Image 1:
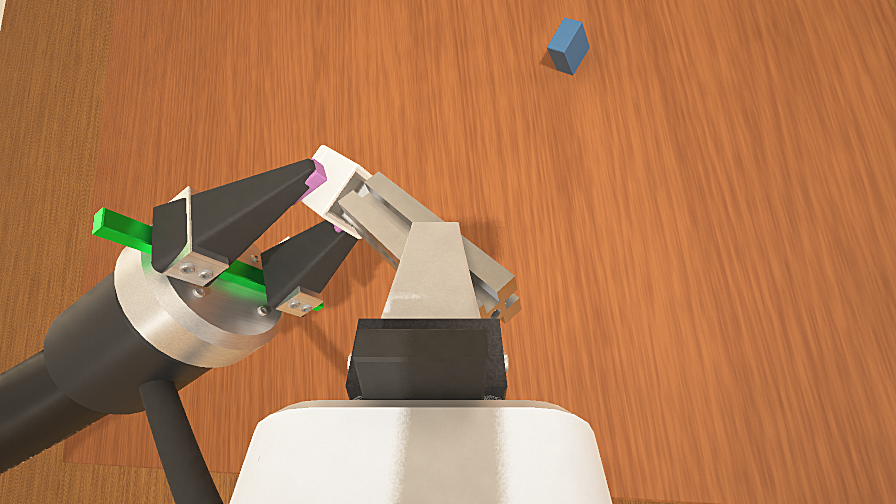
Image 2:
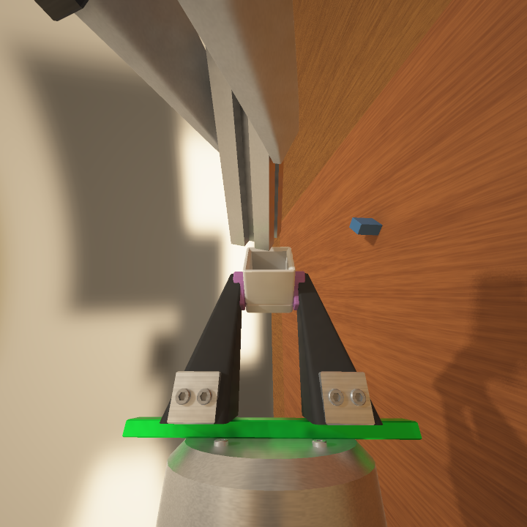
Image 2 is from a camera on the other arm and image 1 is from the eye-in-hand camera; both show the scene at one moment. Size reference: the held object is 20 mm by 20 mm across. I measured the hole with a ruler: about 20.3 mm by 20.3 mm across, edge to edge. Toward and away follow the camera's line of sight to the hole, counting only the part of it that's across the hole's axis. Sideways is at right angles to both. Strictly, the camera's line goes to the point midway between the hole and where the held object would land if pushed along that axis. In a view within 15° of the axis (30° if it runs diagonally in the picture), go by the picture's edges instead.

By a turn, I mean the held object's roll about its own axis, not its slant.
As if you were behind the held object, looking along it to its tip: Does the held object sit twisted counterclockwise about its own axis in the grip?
Yes
